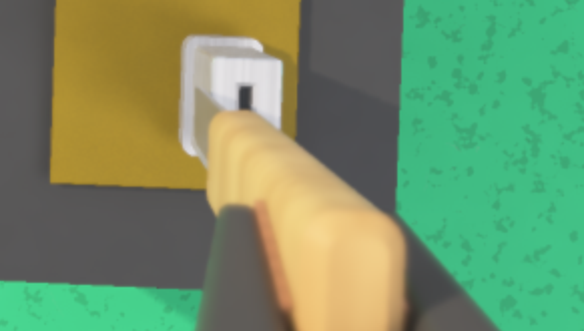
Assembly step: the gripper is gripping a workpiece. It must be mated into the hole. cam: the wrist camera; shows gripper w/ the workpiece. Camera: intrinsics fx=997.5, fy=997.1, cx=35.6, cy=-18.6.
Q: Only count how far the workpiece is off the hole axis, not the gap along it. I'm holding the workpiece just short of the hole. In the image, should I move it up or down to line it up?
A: down
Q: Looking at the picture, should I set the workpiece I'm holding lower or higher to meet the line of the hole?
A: lower
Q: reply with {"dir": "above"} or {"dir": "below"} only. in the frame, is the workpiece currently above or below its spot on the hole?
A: {"dir": "above"}
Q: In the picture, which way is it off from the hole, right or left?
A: left
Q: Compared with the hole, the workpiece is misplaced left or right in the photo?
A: Left
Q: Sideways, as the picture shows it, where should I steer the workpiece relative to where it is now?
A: Further right
